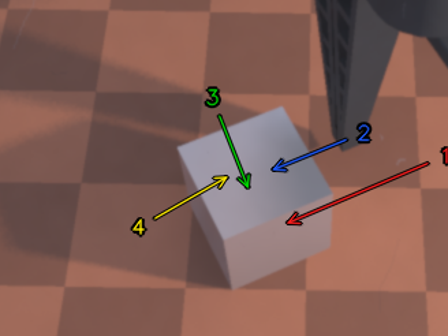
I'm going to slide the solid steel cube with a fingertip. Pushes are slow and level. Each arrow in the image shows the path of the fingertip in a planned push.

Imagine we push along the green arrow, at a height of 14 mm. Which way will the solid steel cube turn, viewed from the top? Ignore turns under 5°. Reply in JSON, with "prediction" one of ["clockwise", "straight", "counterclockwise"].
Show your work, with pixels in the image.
The push goes from [219, 115] to [247, 186].
In the image, it goes mostly down.
The center of mass is at [256, 199]. Projected to the push's height, it's at [257, 209].
The push's line passes through the center of mass.
Pushing down, through the center of mass, slides it with almost no turn.
Answer: {"prediction": "straight"}
